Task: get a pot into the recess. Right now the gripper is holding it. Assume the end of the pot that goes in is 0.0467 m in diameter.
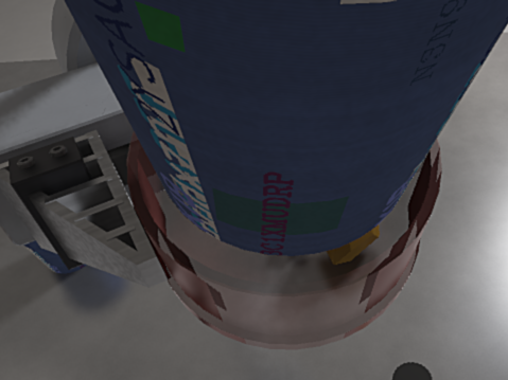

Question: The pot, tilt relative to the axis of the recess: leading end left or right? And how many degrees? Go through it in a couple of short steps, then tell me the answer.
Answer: Leading end at (285, 142)
20 mm back along its center line: (288, 46)
If it were straight, that would be at (281, 45)
The difference has a component of 7.3 px right
At about 6.97 px/mm, that's 7.3 / 6.97 = 1.0 mm
Its tail end leans asin(1.0 / 20) = 3° that way, so its leading end points left
Final answer: 3 deg left
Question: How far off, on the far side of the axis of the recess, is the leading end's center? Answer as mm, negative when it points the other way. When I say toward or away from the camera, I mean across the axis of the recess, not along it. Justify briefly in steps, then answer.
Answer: Leading end at (285, 142), recess at (285, 151)
Gap along the axis ≈ 8.2 mm
Pushed straight in, it lands at (286, 171)
Its miss has a component of 19.5 px closer to the camera
Scale that way ≈ 4.08 px/mm
Offset = 19.5 / 4.08 = 4.8 mm
Final answer: -4.8
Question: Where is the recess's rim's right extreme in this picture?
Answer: (429, 147)
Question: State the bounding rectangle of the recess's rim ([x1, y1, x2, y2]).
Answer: [138, 45, 430, 284]
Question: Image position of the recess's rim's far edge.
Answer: (280, 45)
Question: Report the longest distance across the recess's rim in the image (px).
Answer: 293
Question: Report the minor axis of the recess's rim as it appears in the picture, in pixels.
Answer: 238
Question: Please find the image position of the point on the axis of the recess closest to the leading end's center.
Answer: (284, 122)
